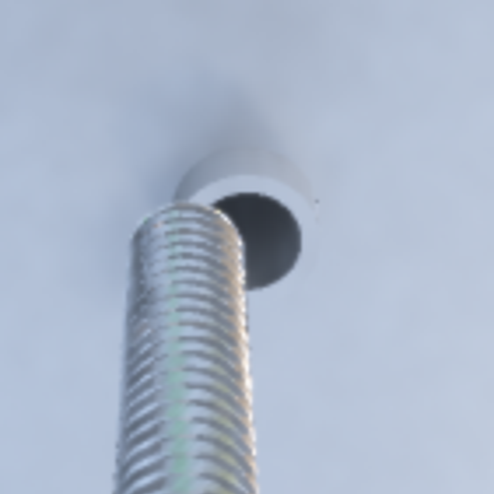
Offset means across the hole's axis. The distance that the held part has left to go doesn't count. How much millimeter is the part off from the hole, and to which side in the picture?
4.3 mm to the left
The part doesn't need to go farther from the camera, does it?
Yes, it does.
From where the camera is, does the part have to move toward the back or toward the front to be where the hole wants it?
back
